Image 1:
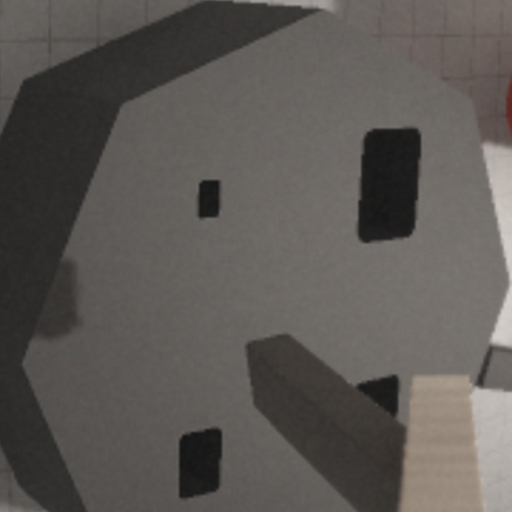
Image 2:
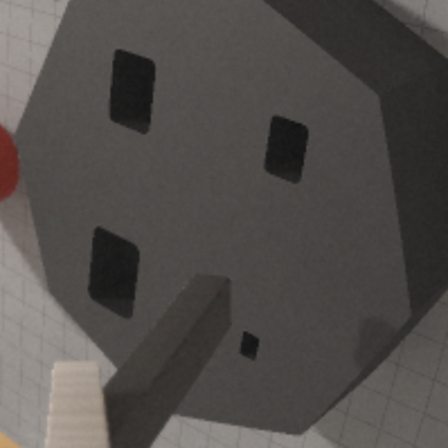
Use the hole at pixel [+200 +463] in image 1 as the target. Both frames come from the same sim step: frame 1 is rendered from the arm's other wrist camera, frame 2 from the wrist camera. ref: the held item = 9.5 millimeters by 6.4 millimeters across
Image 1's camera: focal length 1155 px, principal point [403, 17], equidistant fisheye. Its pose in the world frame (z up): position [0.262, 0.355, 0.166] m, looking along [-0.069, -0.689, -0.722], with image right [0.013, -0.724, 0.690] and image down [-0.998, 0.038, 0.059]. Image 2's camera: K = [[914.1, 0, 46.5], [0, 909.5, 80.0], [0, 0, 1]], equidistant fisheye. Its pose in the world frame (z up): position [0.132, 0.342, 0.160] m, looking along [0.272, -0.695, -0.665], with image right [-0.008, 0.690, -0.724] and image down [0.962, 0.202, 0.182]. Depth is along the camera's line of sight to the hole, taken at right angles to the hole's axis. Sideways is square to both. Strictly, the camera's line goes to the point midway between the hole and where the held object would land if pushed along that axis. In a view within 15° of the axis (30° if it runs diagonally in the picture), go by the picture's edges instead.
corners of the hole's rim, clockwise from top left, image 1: [179, 434], [222, 425], [220, 490], [178, 500]
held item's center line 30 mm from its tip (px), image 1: [363, 454]
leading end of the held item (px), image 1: [271, 370]
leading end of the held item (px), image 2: [212, 300]
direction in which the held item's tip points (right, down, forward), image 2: [0.48, -0.27, 0.84]

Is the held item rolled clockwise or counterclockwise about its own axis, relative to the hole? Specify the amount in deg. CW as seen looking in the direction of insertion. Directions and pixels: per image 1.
counterclockwise, 10°

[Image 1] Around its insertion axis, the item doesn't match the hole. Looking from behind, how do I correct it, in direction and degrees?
Clockwise by 10°

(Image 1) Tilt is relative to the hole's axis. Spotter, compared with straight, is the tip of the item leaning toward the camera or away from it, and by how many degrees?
Away from the camera, 15°

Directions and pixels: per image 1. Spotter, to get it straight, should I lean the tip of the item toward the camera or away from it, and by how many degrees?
Toward the camera, 15°
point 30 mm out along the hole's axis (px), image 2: [176, 198]
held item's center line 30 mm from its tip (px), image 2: [139, 401]

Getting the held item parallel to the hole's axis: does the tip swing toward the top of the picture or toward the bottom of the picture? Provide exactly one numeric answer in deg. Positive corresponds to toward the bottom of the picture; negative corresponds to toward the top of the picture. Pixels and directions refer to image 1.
9

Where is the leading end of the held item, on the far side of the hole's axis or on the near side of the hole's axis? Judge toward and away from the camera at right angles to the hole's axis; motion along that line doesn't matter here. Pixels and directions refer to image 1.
near side

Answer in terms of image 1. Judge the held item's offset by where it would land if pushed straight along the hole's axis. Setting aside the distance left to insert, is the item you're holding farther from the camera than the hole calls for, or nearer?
Nearer
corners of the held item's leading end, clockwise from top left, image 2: [193, 272], [230, 277], [231, 327], [195, 322]
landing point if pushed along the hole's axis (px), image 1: [191, 332]
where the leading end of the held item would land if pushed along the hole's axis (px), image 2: [276, 262]
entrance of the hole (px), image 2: [285, 149]

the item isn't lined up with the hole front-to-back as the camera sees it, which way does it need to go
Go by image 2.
forward, toward the camera

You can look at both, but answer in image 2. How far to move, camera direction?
13.3 mm toward the camera.
